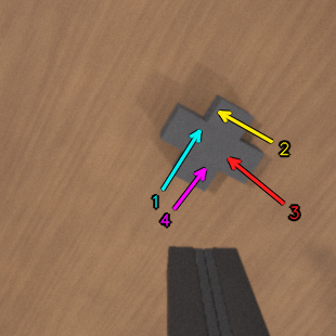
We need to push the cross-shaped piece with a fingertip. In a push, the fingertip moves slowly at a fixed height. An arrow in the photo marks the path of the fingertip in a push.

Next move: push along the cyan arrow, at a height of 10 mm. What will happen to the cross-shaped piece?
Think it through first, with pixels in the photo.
The push goes from (163, 189) to (199, 131).
In the photo, it goes mostly up.
The center of mass is at (211, 143).
The push's line passes left of the center of mass.
Pushing up, left of the center of mass, turns it clockwise.
Answer: It slides, and turns clockwise by about 25° (seen from above).
